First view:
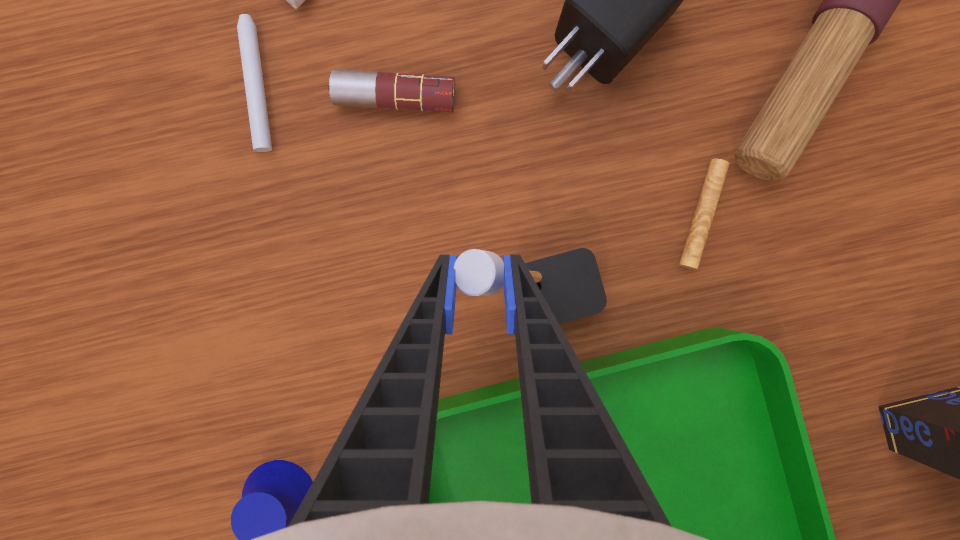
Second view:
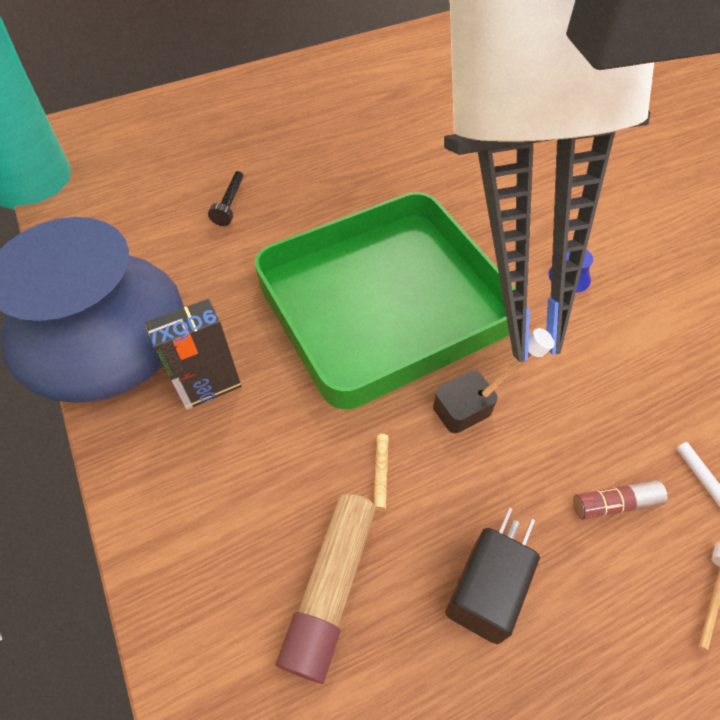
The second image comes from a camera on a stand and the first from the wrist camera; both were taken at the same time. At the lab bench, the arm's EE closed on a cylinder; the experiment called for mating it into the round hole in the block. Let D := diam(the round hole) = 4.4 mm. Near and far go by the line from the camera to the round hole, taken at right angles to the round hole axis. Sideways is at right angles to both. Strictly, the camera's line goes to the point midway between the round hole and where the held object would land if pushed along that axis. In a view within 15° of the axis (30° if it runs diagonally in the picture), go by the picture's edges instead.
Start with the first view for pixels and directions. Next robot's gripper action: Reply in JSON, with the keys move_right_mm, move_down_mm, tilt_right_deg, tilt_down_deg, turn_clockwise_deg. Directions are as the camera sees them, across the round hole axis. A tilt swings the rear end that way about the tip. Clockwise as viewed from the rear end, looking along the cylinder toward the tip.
{"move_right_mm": 0.1, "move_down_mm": 3.8, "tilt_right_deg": 24, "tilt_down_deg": 1, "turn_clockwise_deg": 0}
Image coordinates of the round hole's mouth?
[535, 286]
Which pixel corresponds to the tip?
[536, 276]
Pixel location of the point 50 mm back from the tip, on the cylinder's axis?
[484, 273]
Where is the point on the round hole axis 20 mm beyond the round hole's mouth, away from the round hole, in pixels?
[541, 287]
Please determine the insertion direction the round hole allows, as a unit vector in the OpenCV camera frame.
[0.00, 0.01, 1.00]
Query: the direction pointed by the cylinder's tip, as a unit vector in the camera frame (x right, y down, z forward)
[0.40, 0.03, 0.91]
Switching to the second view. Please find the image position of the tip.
[485, 393]
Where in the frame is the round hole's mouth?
[481, 392]
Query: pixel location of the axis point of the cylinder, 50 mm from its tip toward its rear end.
[535, 346]
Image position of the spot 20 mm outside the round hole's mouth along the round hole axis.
[487, 375]
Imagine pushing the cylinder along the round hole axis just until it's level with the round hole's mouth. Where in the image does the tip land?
[483, 397]
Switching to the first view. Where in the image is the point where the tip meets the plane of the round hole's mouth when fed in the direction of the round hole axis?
[535, 276]
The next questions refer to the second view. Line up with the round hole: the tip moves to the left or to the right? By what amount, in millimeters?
Left, 2.3 mm
